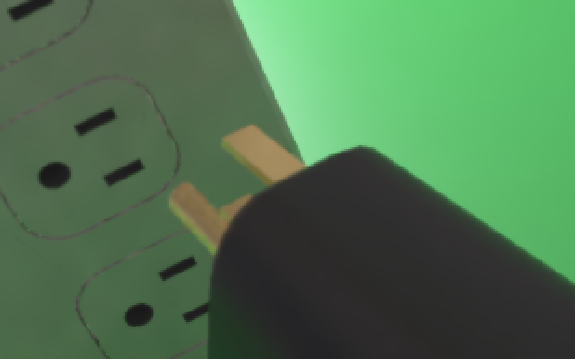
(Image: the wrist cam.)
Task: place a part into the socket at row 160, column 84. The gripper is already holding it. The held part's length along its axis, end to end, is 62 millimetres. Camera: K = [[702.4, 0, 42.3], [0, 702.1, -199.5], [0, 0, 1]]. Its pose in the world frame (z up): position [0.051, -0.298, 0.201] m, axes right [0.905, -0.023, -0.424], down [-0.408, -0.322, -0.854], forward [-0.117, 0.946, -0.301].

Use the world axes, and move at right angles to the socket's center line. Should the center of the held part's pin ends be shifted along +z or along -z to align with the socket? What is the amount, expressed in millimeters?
1 mm -z
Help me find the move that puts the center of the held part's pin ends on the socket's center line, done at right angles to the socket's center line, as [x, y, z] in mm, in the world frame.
[-18.5, -2.3, -0.8]
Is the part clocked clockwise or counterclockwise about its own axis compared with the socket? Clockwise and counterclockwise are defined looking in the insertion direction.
clockwise
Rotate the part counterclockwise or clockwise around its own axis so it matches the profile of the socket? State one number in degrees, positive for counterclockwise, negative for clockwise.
25
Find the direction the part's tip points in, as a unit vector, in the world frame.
[-0.46, 0.88, 0.08]
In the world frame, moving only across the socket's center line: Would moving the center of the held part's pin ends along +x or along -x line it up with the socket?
-x
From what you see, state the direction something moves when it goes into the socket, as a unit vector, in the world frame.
[-0.13, 0.99, 0.00]
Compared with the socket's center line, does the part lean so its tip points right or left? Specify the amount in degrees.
21 degrees left
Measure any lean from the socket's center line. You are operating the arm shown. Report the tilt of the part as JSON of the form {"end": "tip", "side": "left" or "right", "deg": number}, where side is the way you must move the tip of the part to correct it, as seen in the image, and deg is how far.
{"end": "tip", "side": "right", "deg": 21}
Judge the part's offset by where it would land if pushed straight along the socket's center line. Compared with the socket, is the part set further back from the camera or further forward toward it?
Further forward
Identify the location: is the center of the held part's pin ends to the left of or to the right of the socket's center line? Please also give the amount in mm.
18 mm right
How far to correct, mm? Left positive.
18 mm
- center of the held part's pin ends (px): (209, 181)
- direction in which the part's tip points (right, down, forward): [-0.47, -0.17, 0.87]
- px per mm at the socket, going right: 5.7
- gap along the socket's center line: 16 mm
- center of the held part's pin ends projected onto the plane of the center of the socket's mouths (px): (176, 110)
